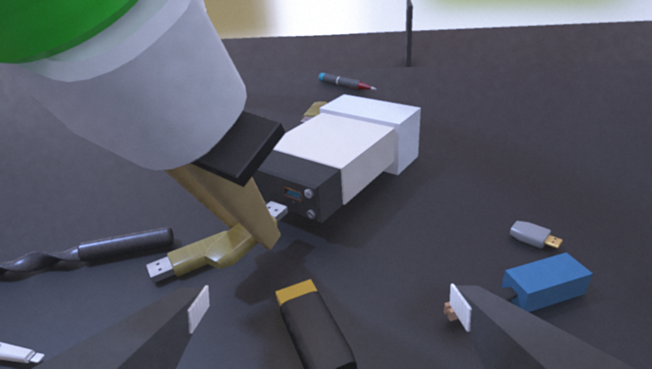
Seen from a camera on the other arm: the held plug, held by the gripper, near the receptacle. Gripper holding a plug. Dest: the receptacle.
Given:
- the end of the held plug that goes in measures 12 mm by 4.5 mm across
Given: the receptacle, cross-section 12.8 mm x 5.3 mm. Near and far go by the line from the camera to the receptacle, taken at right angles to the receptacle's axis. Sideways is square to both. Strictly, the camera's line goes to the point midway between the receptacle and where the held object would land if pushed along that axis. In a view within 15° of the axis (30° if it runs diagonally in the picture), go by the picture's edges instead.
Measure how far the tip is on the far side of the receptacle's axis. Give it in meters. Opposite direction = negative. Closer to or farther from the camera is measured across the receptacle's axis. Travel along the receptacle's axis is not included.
0.0043
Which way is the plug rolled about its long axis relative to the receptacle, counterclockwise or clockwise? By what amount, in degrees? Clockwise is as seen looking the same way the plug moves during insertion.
0°
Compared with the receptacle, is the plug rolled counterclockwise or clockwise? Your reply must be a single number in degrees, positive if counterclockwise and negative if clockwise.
0
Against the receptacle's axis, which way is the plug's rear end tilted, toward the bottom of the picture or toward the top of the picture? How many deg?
3° down
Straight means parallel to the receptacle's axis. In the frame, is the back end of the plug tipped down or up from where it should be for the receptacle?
down
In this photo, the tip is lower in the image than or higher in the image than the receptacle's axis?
Lower
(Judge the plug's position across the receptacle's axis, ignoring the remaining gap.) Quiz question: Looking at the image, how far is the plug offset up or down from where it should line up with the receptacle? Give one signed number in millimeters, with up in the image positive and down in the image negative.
-1.5 mm
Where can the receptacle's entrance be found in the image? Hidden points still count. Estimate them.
[292, 194]
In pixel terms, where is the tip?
[279, 206]
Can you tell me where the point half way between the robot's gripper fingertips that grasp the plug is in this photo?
[256, 233]
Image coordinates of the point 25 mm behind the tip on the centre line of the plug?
[250, 231]
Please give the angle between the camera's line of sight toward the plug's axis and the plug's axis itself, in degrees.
55
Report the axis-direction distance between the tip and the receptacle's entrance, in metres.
0.0097
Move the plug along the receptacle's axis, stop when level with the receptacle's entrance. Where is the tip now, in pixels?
[290, 198]
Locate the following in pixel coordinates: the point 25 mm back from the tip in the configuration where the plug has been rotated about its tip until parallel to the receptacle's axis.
[248, 229]
